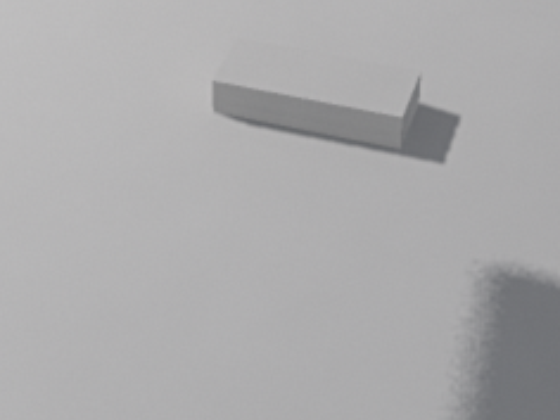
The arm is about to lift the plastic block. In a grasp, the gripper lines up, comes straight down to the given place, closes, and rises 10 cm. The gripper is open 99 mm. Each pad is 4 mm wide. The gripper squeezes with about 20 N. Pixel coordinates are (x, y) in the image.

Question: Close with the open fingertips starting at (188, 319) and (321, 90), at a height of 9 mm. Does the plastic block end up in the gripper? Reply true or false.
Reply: false
